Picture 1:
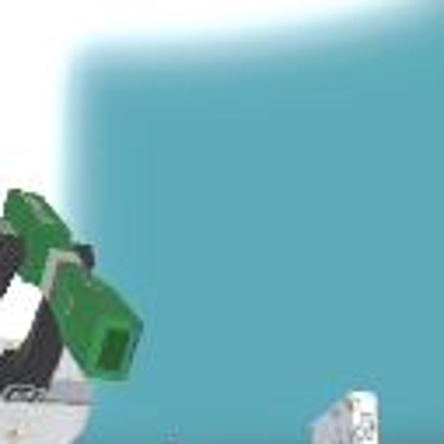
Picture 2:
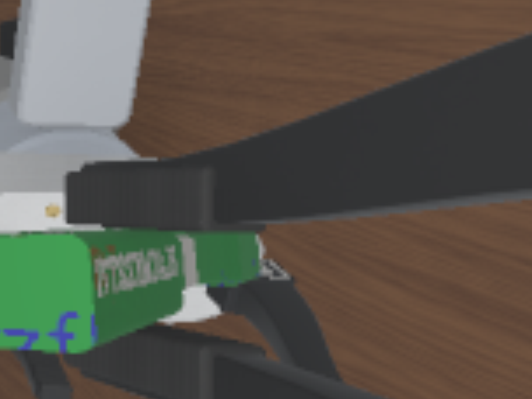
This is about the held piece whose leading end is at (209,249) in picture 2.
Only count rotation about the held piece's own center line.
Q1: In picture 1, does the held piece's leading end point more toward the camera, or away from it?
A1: Toward
